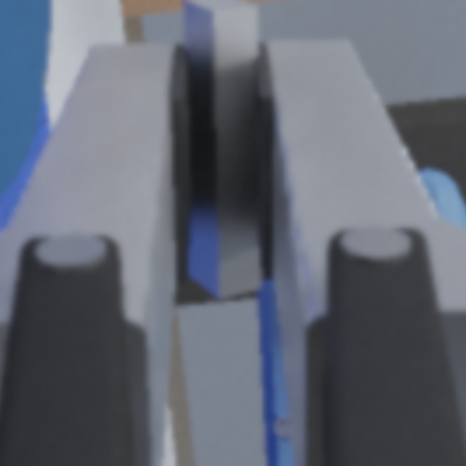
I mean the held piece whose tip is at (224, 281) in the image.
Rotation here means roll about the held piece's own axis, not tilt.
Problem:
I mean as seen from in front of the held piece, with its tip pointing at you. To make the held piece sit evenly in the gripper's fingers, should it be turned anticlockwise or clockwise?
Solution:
Anticlockwise
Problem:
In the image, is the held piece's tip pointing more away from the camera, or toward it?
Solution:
Away
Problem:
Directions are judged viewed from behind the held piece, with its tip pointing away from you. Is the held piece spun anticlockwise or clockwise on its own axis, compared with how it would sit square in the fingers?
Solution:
Anticlockwise
